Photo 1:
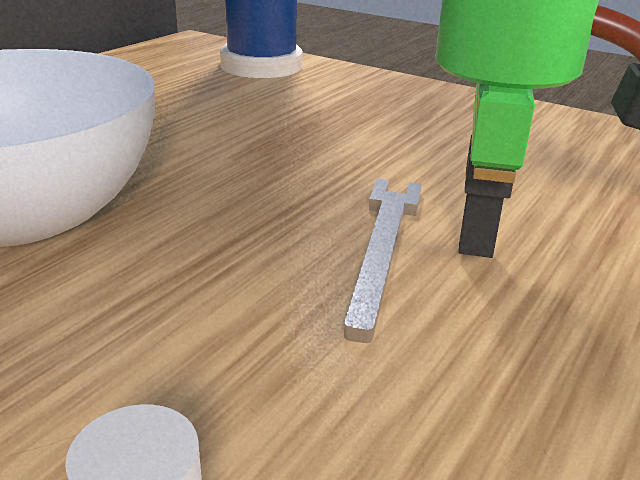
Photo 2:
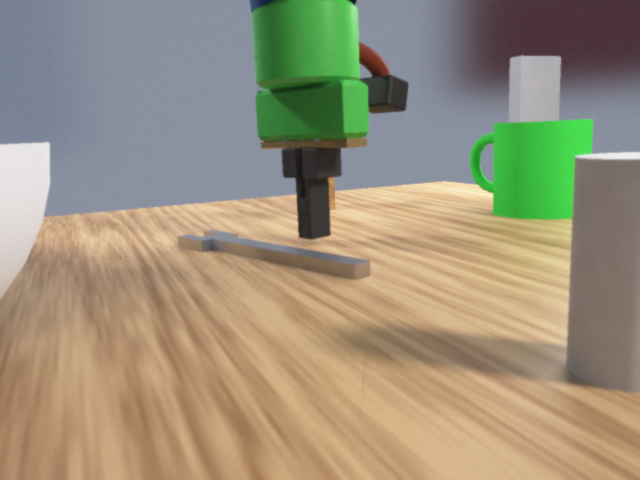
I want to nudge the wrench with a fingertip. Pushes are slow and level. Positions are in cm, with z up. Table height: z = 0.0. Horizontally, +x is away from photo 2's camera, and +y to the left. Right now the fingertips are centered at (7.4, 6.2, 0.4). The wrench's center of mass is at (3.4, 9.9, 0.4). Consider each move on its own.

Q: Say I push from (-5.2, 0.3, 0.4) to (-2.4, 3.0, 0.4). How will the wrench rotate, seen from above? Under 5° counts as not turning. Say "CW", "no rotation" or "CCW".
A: no rotation

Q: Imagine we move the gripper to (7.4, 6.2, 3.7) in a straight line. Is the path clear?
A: Yes.

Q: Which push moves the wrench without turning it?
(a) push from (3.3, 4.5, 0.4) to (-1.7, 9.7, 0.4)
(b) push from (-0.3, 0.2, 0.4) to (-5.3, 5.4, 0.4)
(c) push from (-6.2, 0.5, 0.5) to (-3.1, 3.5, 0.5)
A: (c)
